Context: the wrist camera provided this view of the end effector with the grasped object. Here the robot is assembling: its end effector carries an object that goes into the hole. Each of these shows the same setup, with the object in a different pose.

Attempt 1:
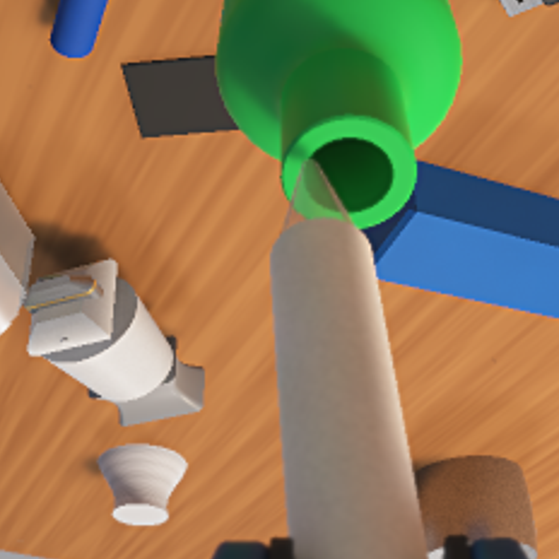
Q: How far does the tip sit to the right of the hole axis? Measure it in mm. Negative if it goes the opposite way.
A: -4.7
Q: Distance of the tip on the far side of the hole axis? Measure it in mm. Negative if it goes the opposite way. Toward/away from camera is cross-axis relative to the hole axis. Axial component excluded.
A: -2.9
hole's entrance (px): (348, 176)
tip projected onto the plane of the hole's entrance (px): (309, 158)

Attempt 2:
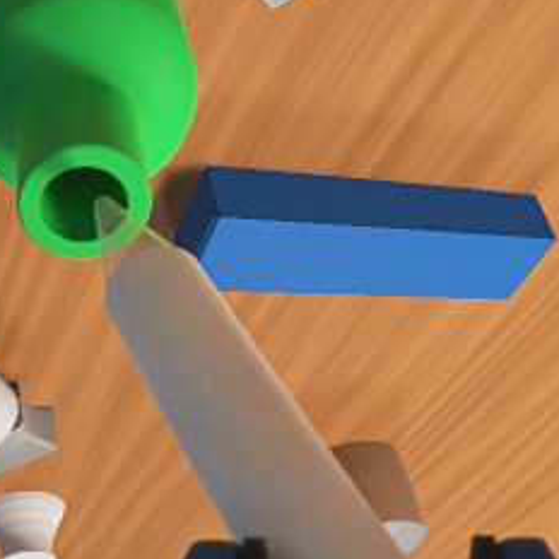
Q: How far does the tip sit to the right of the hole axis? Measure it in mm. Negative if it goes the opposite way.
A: 2.2
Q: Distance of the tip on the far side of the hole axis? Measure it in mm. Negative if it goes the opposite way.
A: -3.5
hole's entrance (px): (84, 205)
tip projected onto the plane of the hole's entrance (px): (99, 179)

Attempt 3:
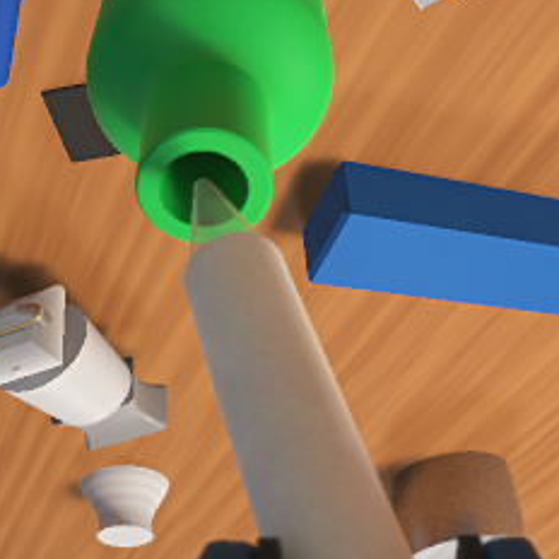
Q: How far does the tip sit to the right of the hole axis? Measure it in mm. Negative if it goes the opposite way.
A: -0.2
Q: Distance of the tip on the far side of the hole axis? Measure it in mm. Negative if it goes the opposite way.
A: -1.5
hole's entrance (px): (203, 189)
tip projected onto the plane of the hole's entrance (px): (202, 178)
